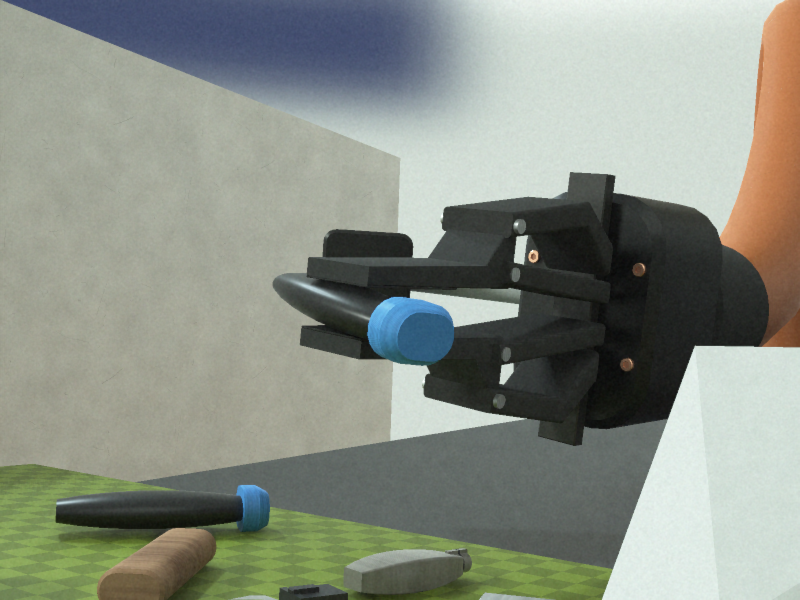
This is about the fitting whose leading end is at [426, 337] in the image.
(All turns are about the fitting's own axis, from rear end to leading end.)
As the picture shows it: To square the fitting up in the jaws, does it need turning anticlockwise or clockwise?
Anticlockwise
